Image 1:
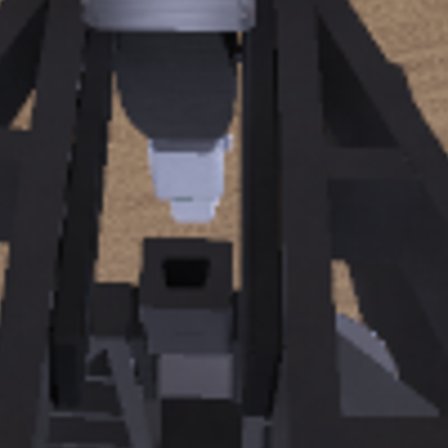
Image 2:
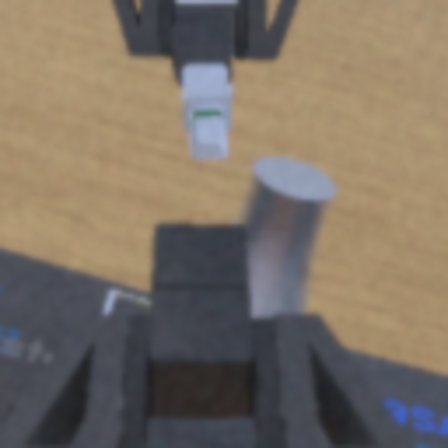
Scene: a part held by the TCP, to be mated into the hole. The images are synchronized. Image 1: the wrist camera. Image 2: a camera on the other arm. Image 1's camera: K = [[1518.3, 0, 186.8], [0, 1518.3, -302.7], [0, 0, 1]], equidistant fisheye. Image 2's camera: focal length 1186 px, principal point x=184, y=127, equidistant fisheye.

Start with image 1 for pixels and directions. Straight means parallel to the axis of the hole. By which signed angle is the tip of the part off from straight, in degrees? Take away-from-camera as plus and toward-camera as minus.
-2°
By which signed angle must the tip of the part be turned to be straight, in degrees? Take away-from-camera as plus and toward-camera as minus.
+2°
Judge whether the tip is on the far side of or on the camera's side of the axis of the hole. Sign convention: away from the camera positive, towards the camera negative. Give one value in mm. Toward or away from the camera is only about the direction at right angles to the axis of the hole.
0
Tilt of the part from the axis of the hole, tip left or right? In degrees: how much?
Right, 1°
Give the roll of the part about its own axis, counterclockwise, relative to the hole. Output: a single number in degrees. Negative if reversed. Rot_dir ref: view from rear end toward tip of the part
0
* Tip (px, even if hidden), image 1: x=193, y=210
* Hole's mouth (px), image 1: x=185, y=273
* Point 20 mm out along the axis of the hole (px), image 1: x=180, y=220
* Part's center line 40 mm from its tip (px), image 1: x=175, y=38
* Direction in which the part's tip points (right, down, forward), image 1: [0.04, 0.64, 0.77]
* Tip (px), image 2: x=209, y=151
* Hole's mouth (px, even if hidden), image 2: x=199, y=255
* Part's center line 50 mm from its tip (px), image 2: x=200, y=13
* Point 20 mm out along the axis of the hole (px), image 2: x=198, y=168
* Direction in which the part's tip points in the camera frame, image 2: [0.01, 0.46, -0.89]
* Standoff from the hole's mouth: 24 mm
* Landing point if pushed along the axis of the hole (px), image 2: x=212, y=253
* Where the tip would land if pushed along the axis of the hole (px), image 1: x=198, y=275
